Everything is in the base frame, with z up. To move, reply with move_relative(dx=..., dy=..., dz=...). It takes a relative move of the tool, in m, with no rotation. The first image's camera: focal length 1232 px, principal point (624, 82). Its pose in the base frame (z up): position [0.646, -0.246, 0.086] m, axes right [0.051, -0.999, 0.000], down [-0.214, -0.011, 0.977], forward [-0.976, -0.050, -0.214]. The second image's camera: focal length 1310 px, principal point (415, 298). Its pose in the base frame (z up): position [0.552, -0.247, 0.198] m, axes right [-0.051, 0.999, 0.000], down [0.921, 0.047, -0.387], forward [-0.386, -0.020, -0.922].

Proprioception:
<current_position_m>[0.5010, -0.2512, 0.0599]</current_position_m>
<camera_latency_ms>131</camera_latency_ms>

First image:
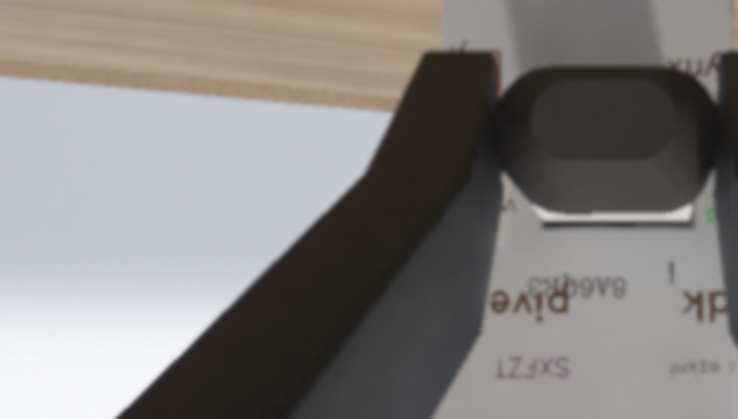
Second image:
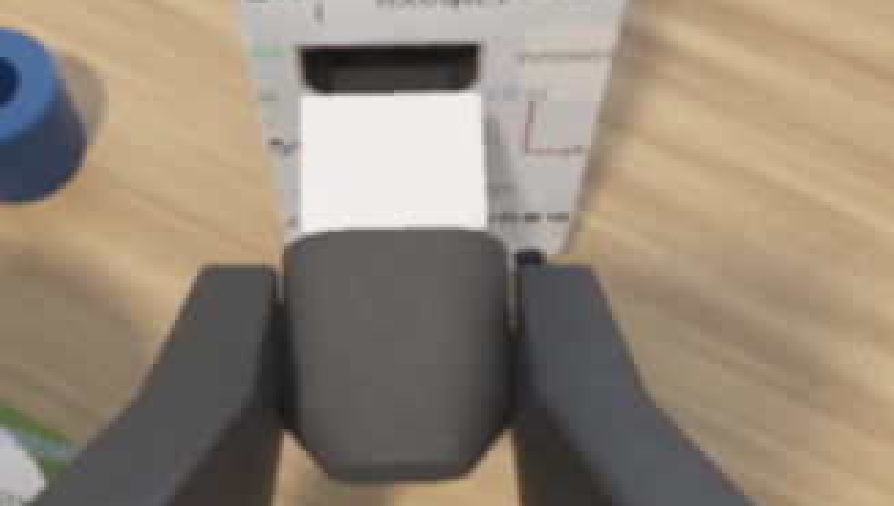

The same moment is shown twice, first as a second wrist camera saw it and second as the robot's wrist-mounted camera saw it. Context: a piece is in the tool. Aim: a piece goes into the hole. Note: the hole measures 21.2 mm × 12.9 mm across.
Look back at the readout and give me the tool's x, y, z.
[0.5010, -0.2512, 0.0599]

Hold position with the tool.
move_relative(dx=0.0000, dy=0.0000, dz=0.0000)

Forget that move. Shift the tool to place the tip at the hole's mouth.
move_relative(dx=-0.0064, dy=-0.0005, dz=-0.0002)
